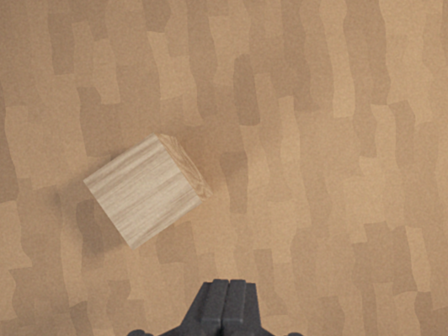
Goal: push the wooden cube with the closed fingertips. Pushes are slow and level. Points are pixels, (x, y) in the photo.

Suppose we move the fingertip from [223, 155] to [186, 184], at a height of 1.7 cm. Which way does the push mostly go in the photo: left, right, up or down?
left

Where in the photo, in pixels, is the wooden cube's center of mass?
[156, 187]

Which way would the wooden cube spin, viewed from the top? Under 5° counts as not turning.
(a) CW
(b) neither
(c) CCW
a
